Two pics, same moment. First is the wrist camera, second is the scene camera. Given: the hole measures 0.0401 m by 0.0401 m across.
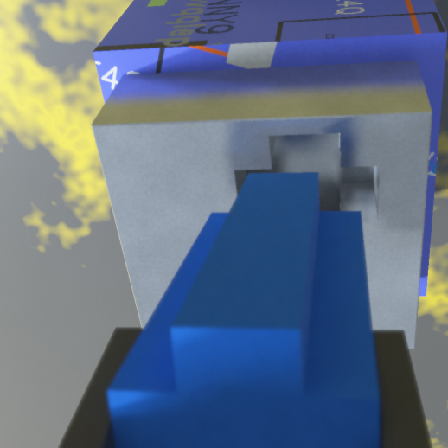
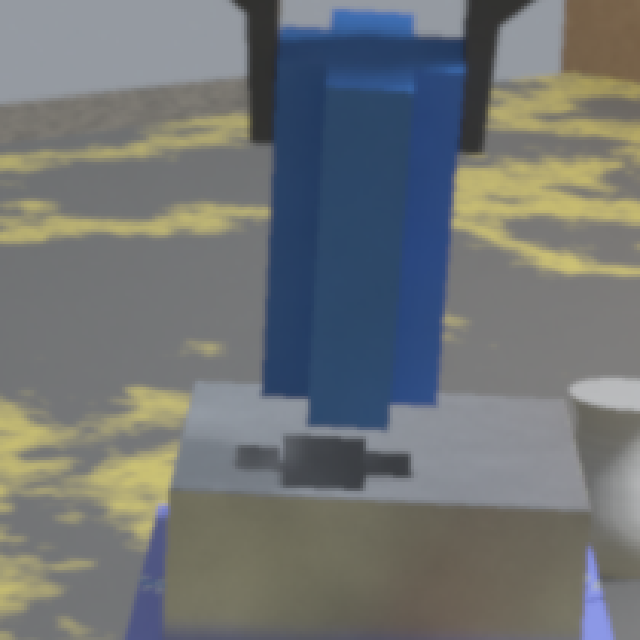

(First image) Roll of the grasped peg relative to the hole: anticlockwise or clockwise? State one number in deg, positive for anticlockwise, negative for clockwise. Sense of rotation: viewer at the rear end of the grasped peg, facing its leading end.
0.0

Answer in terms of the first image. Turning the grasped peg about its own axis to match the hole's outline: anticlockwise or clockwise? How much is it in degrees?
0.0°

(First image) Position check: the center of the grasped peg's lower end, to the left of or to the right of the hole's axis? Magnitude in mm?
5 mm left

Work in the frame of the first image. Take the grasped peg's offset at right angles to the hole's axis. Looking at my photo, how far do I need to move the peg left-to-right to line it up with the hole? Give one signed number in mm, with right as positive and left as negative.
+5 mm

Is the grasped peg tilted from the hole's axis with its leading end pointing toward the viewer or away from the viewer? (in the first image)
away

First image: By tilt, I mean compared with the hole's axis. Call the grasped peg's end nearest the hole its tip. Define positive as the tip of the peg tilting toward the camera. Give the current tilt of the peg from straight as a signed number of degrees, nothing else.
-16.5

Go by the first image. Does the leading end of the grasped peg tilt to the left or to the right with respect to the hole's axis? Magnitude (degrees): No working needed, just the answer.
2.3° right

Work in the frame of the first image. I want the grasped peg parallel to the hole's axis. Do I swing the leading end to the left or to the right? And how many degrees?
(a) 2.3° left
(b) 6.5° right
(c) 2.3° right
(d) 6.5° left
a

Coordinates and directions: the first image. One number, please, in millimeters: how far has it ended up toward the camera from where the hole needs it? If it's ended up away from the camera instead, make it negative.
-3 mm

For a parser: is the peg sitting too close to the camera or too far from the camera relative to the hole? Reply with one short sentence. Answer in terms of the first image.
It is too far from the camera.
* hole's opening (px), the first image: (306, 196)
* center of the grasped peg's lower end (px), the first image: (286, 243)
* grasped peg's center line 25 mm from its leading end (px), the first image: (277, 283)
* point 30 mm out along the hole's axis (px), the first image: (303, 264)
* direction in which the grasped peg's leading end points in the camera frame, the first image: [0.15, -0.30, 0.94]
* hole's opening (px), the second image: (323, 461)
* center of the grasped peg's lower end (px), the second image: (349, 380)
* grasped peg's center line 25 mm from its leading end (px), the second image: (356, 284)
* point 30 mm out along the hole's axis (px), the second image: (329, 332)
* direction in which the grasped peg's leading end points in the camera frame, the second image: [-0.06, 0.89, 0.45]
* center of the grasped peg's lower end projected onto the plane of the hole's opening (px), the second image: (345, 458)
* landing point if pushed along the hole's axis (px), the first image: (289, 204)
